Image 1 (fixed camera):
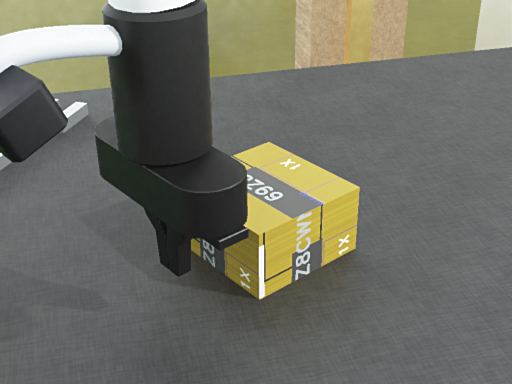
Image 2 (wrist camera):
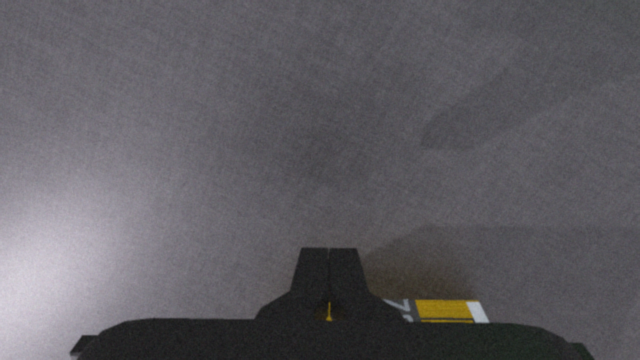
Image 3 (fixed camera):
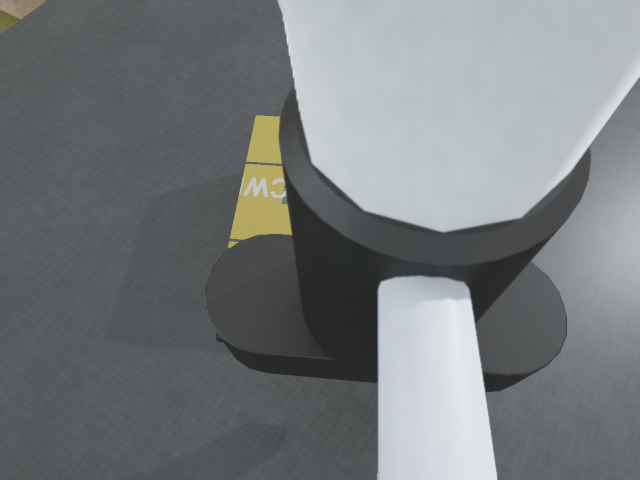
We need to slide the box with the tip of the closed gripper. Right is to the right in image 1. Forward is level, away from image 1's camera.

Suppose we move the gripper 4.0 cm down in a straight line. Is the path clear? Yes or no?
No
